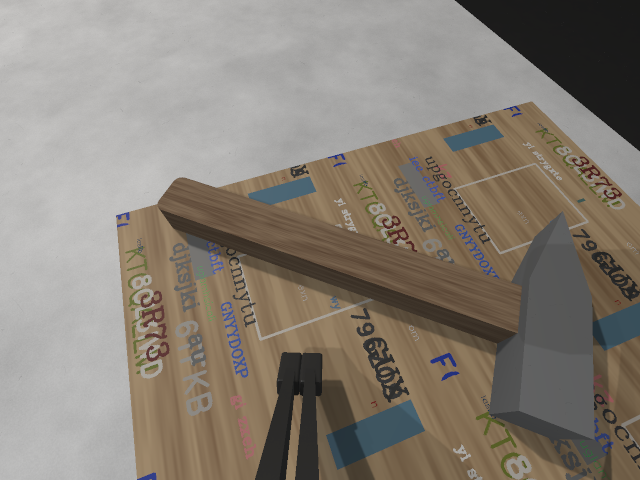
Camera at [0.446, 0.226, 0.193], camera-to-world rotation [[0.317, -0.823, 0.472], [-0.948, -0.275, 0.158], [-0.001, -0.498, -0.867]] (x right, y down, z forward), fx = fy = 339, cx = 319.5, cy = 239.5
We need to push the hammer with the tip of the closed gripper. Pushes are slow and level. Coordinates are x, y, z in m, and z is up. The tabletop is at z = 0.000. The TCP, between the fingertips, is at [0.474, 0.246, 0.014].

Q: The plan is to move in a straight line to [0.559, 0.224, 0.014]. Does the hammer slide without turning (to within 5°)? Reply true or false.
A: false

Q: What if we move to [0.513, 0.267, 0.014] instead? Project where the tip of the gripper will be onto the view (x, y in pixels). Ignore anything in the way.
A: [289, 279]
